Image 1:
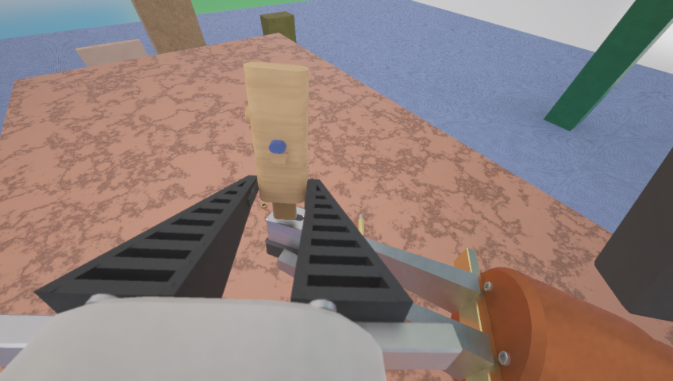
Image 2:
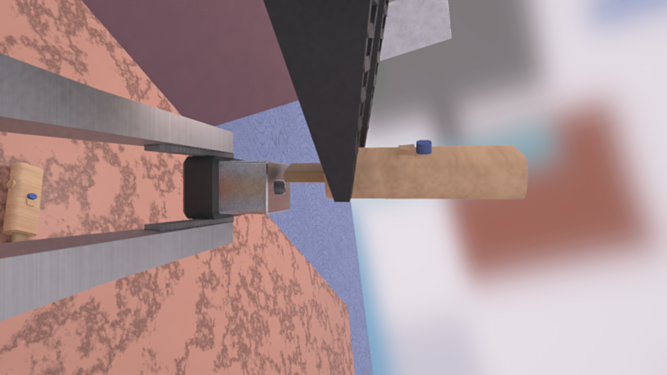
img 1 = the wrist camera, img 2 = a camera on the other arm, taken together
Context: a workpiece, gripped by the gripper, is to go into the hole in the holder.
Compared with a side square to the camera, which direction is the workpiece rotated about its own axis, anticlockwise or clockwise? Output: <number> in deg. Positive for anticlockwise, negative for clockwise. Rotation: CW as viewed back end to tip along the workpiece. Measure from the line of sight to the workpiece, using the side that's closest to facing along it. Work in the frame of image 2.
17.3
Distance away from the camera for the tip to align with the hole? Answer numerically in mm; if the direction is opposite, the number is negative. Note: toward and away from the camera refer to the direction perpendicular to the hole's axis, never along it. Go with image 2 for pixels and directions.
-2
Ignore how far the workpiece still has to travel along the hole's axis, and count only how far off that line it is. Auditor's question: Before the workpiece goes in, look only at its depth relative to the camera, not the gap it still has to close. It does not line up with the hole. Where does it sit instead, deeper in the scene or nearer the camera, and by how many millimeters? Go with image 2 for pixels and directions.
Deeper in the scene, 2 mm
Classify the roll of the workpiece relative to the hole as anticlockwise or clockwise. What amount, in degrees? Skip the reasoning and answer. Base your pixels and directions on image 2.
19.4 deg anticlockwise
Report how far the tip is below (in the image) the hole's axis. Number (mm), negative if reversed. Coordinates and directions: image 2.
-4
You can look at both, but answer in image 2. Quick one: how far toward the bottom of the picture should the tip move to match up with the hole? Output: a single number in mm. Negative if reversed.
4
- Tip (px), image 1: (285, 217)
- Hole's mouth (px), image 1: (292, 215)
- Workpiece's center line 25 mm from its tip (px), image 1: (282, 170)
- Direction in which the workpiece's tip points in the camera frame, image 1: [-0.08, 0.82, 0.57]
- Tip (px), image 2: (288, 172)
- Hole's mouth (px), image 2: (279, 187)
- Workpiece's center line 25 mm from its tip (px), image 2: (374, 172)
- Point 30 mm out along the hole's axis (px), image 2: (384, 187)
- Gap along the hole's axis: 2 mm
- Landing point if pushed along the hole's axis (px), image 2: (281, 172)
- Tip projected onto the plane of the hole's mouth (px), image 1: (285, 220)
